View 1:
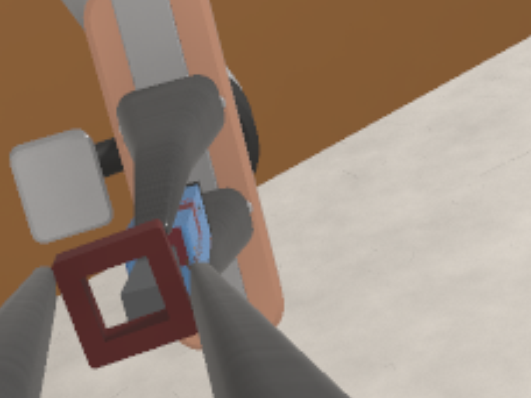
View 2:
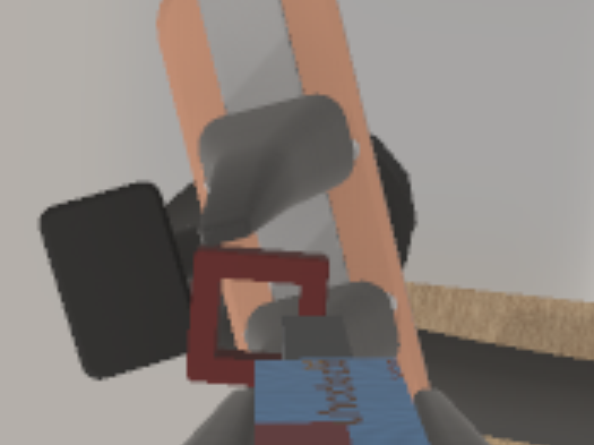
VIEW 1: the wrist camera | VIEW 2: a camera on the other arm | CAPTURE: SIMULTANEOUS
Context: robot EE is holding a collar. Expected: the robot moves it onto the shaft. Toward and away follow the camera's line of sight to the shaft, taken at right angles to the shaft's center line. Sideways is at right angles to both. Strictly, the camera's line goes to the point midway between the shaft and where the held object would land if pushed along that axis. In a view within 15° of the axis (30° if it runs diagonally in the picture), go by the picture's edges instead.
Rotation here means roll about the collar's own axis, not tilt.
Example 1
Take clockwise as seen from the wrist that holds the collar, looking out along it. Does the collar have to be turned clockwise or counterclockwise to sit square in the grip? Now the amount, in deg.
clockwise, 19°

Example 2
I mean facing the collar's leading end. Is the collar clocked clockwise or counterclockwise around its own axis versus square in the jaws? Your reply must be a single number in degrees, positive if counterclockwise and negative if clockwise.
-19

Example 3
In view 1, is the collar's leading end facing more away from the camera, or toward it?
away

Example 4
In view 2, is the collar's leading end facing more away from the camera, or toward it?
toward
